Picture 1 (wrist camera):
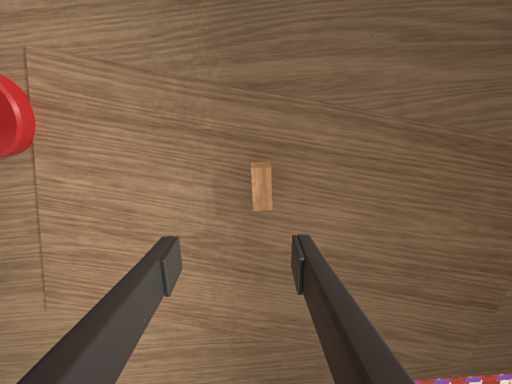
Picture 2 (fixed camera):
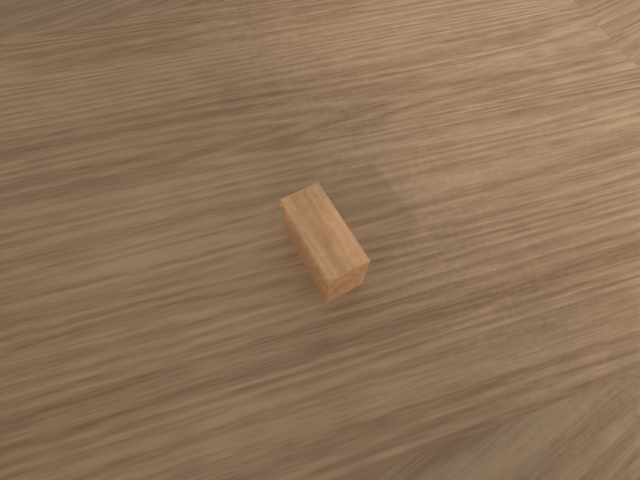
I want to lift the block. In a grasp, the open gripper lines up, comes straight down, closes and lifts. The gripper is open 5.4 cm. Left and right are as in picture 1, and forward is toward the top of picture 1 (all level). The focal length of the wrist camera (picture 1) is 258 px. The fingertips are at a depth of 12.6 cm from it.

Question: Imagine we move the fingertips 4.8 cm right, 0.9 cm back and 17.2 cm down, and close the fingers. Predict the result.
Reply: A finger hits the block on the way in.

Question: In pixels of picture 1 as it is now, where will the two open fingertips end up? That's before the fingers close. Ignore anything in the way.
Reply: (264, 179) and (312, 179)

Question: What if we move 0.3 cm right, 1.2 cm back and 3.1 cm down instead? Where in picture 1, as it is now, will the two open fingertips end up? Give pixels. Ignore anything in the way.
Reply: (201, 242) and (288, 241)

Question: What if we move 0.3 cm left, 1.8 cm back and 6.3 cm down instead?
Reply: (202, 229) and (274, 228)

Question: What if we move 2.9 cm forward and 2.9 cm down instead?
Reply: (190, 180) and (286, 179)

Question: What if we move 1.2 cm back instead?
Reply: (183, 273) and (290, 272)

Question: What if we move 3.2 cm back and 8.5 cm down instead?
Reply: (211, 232) and (275, 232)

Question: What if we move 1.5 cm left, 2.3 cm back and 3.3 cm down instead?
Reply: (173, 257) and (258, 256)
